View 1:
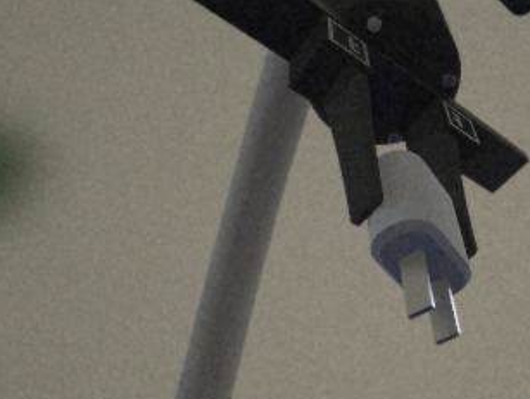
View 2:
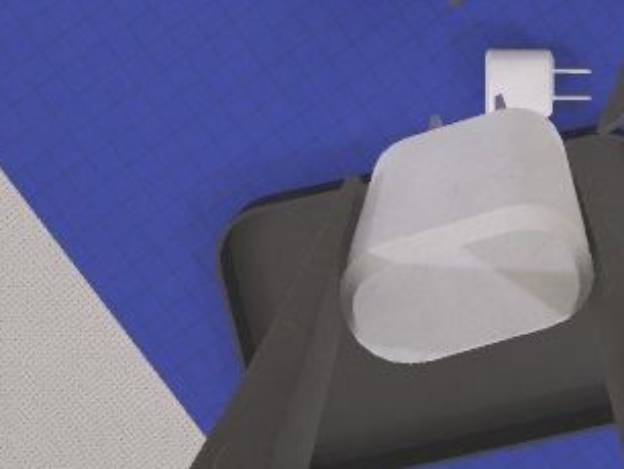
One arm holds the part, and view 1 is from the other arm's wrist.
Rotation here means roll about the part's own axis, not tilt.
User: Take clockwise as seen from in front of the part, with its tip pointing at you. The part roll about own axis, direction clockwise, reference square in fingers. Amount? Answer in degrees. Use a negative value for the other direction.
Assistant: +19
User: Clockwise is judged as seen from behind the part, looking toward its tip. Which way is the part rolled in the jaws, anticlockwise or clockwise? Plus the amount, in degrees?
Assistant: Anticlockwise, 19 deg
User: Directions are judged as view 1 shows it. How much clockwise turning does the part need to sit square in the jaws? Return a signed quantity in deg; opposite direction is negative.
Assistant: -19
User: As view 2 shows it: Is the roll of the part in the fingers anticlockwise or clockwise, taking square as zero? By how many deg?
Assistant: Anticlockwise, 19 deg
